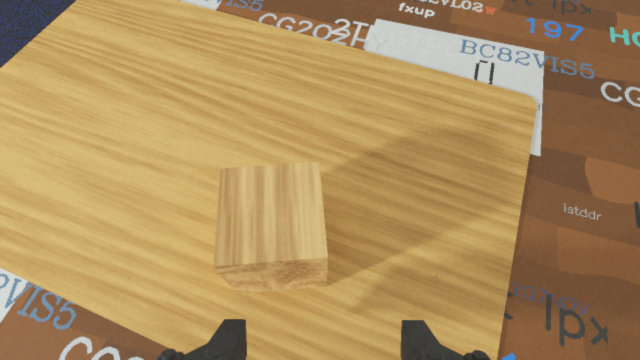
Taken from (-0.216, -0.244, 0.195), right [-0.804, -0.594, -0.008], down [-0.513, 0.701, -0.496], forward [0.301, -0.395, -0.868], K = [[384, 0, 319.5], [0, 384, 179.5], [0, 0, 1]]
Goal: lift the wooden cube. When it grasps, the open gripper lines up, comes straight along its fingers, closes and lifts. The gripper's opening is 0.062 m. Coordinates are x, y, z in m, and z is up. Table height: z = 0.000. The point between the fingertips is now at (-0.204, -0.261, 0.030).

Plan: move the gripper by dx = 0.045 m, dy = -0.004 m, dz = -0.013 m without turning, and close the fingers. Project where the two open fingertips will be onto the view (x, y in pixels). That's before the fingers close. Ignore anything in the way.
(186, 273) and (317, 273)

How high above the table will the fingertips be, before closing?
0.016 m

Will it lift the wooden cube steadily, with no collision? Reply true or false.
false

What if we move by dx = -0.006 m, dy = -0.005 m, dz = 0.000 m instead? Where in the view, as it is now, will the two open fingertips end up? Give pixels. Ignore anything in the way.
(266, 336) and (420, 337)

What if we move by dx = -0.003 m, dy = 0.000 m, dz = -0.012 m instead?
(256, 345) and (401, 346)

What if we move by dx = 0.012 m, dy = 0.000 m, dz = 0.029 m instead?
(207, 305) and (386, 305)
